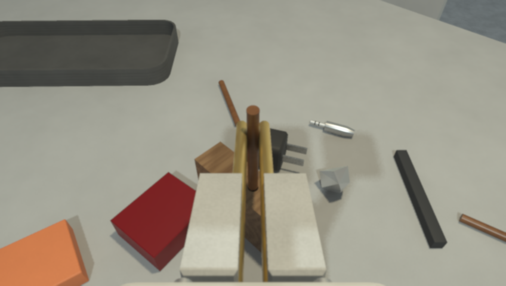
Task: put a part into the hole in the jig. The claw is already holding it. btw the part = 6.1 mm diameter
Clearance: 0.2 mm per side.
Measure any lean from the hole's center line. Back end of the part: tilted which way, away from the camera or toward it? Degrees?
Toward the camera, 5.4°

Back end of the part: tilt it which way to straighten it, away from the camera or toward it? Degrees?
Away from the camera, 5.4°

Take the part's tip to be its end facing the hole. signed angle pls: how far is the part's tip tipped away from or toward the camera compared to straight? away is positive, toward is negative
+5.4°
